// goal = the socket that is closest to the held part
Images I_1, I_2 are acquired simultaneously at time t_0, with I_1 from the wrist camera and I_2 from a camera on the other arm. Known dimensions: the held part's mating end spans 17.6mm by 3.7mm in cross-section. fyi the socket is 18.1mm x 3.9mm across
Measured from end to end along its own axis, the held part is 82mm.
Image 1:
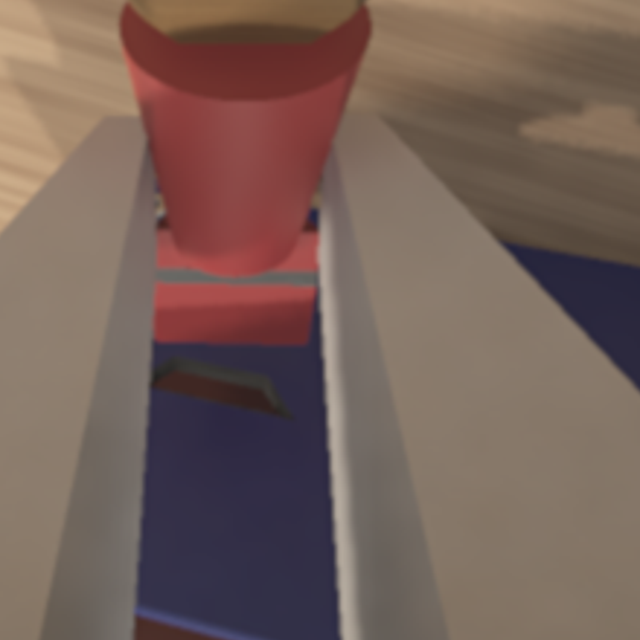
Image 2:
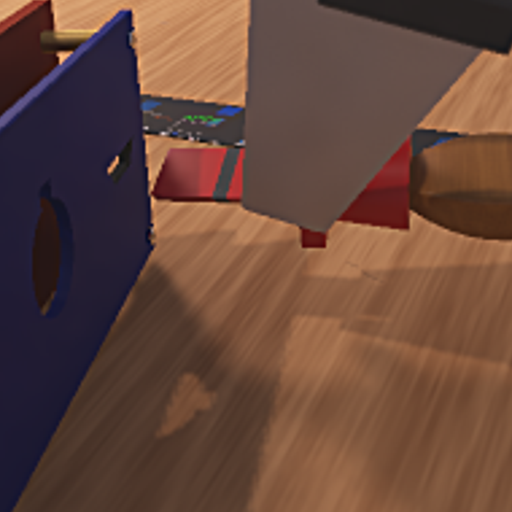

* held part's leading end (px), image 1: [230, 329]
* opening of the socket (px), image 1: [215, 383]
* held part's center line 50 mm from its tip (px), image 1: [244, 23]
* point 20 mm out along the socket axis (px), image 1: [213, 295]
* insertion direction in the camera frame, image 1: [0.10, 0.58, 0.81]
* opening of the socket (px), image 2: [121, 163]
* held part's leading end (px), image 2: [160, 178]
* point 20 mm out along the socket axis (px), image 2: [214, 163]
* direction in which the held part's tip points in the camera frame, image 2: [-0.94, -0.01, 0.34]
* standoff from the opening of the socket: 8.5 mm
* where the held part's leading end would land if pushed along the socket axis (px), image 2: [121, 177]
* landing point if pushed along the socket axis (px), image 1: [230, 365]

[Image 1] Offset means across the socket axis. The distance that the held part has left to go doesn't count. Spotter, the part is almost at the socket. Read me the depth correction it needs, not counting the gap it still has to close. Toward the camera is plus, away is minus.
+2.5 mm

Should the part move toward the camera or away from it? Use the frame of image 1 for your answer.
toward

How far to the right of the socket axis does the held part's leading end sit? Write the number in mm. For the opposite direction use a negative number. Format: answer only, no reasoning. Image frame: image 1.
1.8

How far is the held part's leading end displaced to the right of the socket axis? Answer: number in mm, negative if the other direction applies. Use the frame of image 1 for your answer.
1.8

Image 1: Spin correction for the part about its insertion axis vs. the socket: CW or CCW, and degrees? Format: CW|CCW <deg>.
CW 13

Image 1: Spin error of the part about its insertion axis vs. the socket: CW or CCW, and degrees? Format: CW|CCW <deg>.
CCW 13

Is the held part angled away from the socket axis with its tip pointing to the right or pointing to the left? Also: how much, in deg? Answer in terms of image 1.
left, 1°

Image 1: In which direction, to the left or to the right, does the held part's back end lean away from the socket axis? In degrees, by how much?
right, 1°

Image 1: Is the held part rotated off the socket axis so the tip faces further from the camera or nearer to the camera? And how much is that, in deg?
0°
